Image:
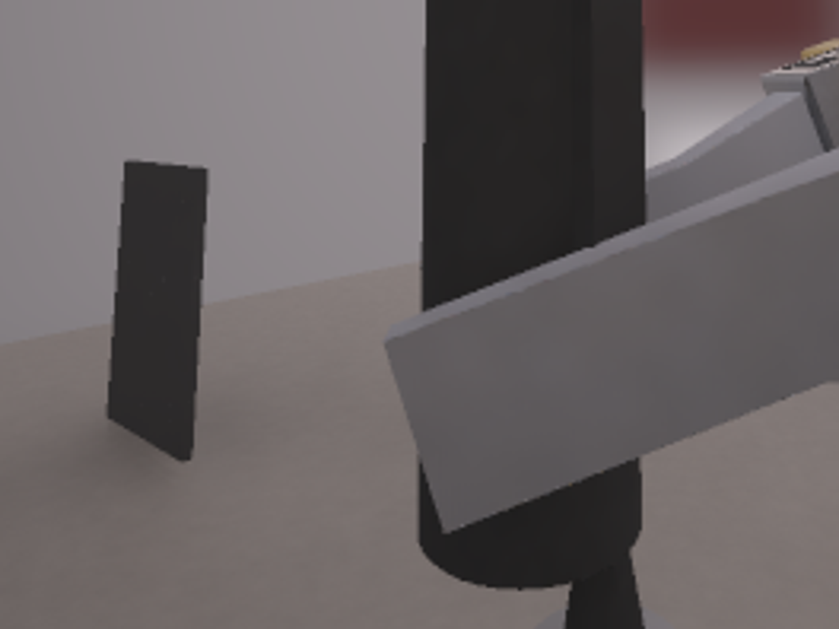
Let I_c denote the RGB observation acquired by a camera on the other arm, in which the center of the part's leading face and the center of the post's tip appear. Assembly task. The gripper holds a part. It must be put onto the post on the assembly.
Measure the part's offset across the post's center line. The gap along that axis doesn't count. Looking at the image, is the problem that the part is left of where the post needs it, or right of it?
It's left of it.
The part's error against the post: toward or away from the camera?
Away
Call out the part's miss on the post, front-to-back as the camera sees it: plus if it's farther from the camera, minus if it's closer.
+3.3 mm
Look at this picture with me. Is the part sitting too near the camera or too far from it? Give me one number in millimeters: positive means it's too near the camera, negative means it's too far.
-3.3 mm
